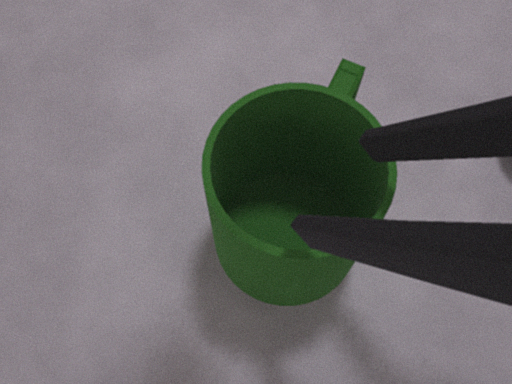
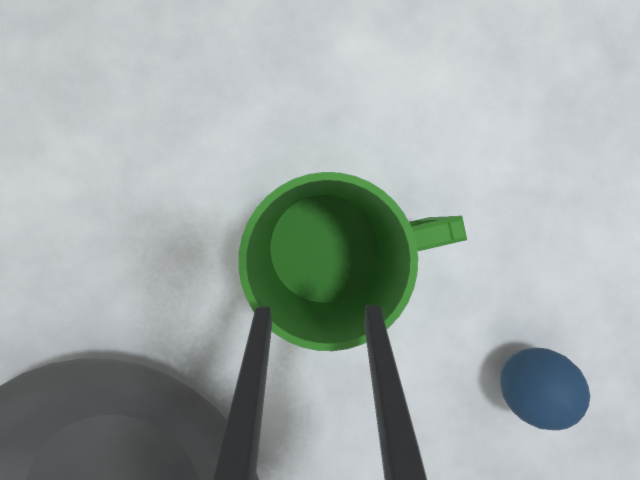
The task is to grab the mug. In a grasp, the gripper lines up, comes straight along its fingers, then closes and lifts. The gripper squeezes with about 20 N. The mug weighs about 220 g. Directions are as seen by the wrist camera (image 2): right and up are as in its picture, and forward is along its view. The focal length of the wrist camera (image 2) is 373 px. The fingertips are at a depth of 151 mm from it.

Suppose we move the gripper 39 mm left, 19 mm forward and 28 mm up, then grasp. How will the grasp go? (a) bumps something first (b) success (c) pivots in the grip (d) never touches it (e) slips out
b

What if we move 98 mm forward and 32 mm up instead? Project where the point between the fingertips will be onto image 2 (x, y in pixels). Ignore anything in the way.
(318, 237)

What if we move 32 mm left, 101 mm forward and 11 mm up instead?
(271, 269)

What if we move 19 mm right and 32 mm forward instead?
(357, 301)
